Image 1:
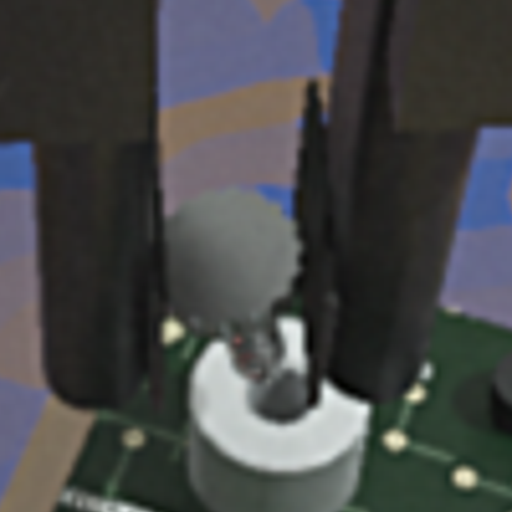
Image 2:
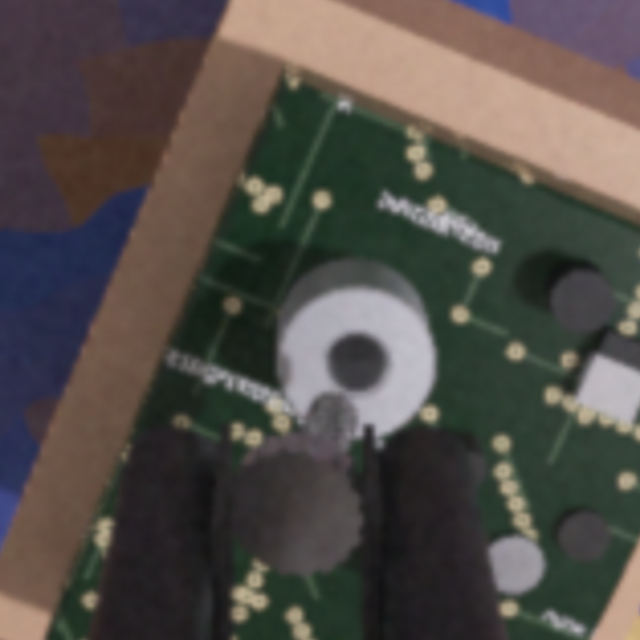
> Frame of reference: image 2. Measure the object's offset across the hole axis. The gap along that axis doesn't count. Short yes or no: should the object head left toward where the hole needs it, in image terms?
No
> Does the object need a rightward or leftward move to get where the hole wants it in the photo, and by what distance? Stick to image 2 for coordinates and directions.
Rightward, 3.0 mm
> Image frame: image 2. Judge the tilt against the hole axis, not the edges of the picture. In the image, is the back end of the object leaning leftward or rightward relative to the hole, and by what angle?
Leftward, 11.7°
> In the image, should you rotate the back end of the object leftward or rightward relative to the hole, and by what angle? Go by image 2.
Rightward, 11.7°
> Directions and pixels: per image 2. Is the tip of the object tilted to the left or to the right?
The tip is tilted to the right.
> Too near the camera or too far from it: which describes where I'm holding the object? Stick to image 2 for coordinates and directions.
Too far from it.
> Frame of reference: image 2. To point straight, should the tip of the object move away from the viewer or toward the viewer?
away
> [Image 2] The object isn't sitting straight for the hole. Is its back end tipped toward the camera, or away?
Away
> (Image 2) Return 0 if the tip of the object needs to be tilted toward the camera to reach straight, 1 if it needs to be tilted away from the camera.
1
